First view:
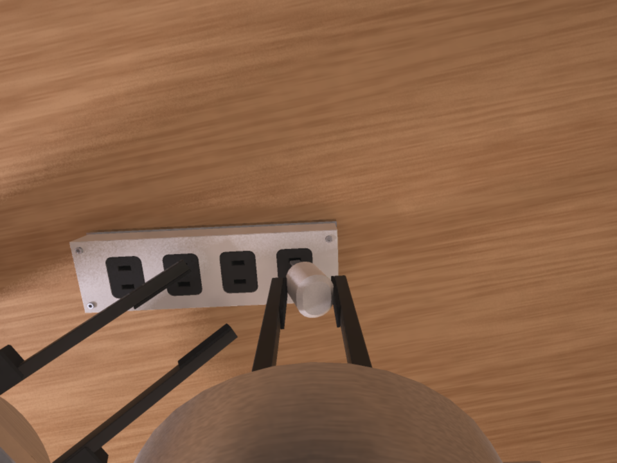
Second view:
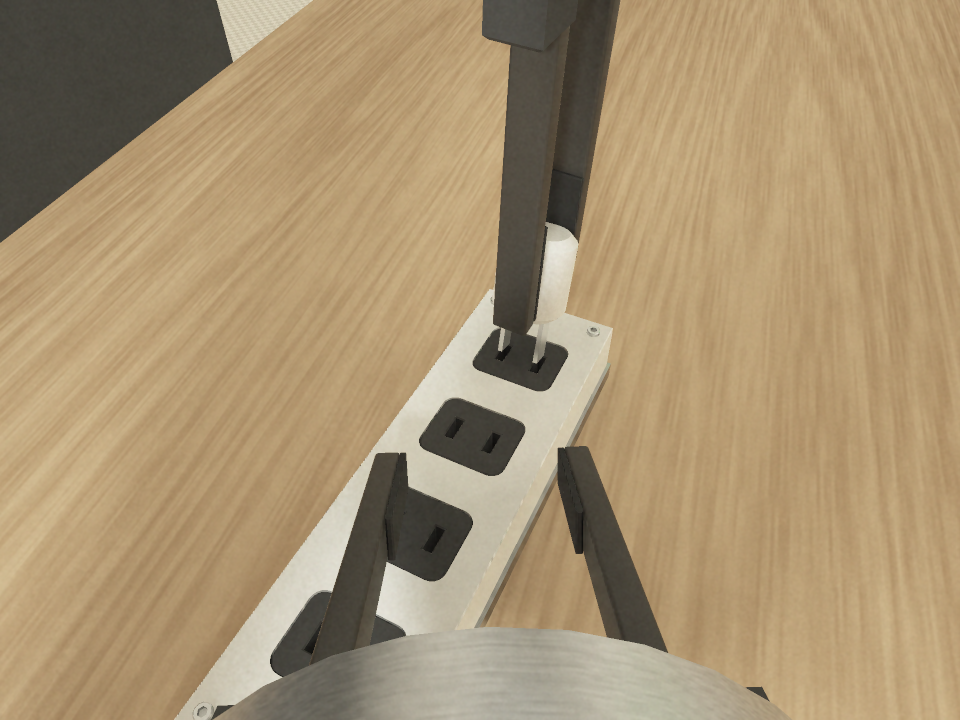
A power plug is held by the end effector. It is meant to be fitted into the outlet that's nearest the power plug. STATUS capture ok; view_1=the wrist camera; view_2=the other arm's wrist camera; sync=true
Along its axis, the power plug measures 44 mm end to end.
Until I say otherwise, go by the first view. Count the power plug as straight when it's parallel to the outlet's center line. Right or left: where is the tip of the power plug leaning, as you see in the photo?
left

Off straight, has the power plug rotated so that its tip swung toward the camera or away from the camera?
Away from the camera

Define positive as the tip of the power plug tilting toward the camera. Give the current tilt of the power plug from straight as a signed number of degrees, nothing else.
-3
